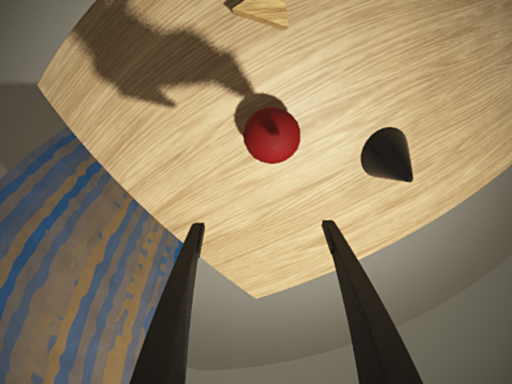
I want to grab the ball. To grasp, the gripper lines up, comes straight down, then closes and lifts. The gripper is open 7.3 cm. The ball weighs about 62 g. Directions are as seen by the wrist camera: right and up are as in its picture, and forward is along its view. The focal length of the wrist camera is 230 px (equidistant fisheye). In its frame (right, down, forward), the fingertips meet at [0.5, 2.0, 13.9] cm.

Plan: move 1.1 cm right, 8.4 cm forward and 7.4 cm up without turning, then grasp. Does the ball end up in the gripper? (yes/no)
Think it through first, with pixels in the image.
Open fingertips: [235, 137] and [308, 138]
Their height above the table: 3.4 cm
Way in: clear.
The fingers overlap it by 2.4 cm from their tips.
Width at the pads: 5.6 cm
Once gripped, the pads press on it about 10° from head-on.
Weight: about 62 g
Center of mass: [271, 135], 0.1 cm horizontally from the middle of where it's gripped
The pads can hold that.
Answer: yes

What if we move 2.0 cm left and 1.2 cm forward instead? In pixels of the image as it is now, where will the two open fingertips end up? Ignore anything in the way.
[180, 221] and [288, 220]

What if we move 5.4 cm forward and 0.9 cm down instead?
[219, 226] and [303, 224]

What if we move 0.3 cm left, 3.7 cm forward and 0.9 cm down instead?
[211, 229] and [304, 228]

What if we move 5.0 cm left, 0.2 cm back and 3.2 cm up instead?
[132, 173] and [242, 170]
